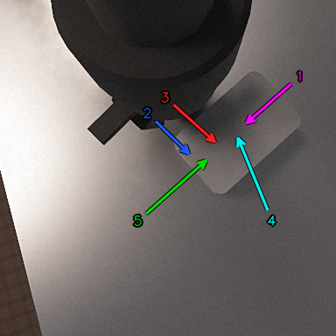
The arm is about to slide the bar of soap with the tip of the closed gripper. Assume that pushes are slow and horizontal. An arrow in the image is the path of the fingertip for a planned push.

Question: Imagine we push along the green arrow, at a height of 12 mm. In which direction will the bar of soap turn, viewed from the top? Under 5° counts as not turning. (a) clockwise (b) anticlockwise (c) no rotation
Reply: c
